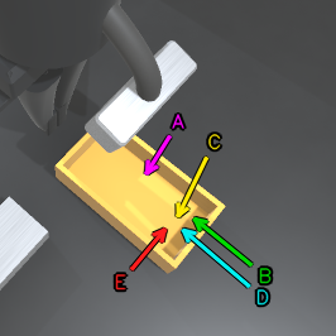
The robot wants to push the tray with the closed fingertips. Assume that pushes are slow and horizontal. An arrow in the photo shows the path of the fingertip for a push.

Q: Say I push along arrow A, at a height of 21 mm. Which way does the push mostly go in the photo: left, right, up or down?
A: down

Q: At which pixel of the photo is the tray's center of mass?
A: (135, 192)

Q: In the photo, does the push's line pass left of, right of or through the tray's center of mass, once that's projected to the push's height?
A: Through it

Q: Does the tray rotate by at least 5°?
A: No.
